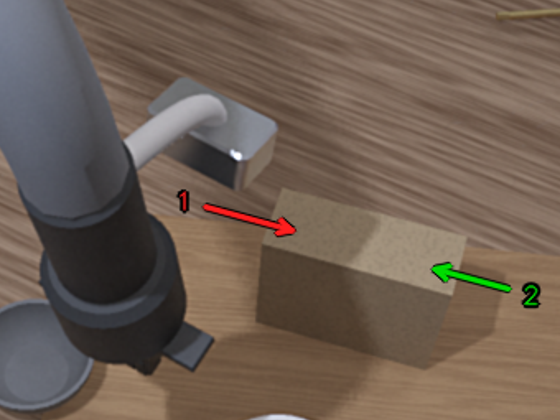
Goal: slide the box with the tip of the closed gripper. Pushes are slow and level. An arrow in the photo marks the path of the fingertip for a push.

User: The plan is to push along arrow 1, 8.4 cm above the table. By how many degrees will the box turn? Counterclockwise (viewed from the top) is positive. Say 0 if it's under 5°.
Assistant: 0
